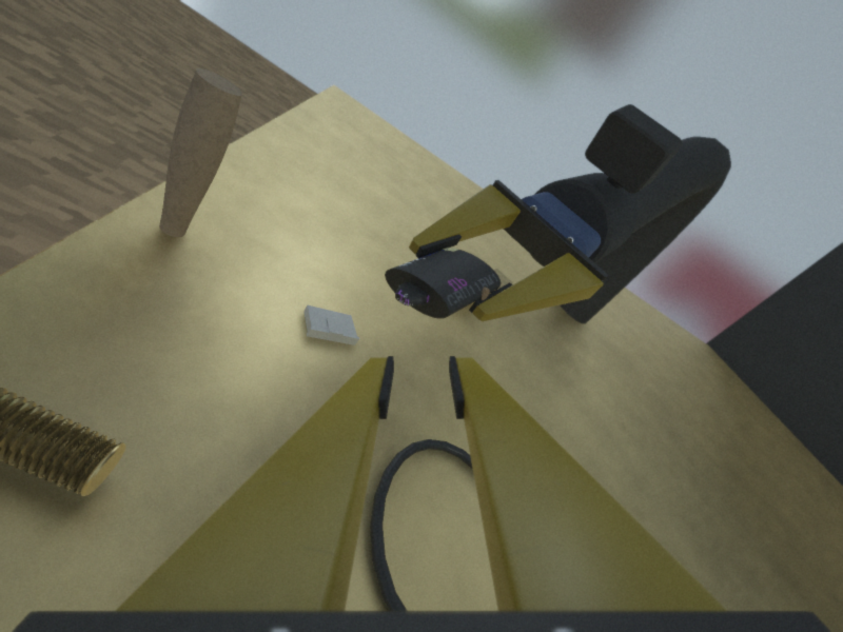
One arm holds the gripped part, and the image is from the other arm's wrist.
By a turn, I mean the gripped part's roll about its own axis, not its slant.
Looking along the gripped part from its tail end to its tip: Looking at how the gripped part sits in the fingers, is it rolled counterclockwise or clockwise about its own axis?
Clockwise

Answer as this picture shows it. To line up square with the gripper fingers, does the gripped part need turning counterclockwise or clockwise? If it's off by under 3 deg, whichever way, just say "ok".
Clockwise
